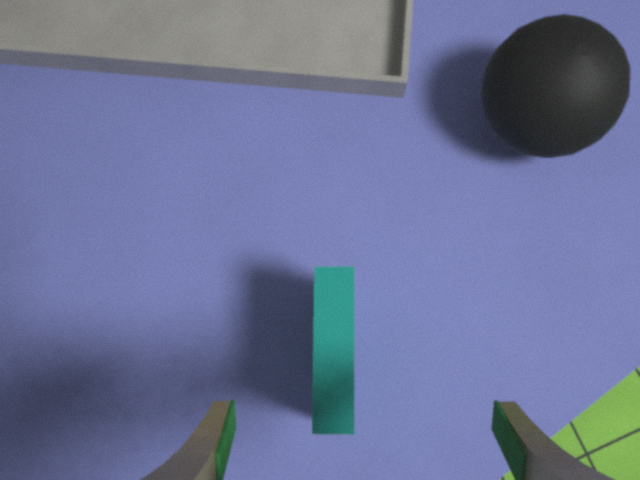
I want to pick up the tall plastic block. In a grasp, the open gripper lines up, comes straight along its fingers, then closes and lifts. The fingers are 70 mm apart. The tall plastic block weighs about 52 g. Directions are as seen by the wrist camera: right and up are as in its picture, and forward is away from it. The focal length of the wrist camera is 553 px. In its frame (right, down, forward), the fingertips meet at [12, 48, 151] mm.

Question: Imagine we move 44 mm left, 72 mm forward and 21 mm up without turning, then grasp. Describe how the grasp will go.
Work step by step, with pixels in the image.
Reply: Open fingertips: [153, 306] and [326, 306]
Their height above the table: 49 mm
Way in: a finger hits the tall plastic block at [328, 334].
Answer: A finger hits the tall plastic block on the way in.
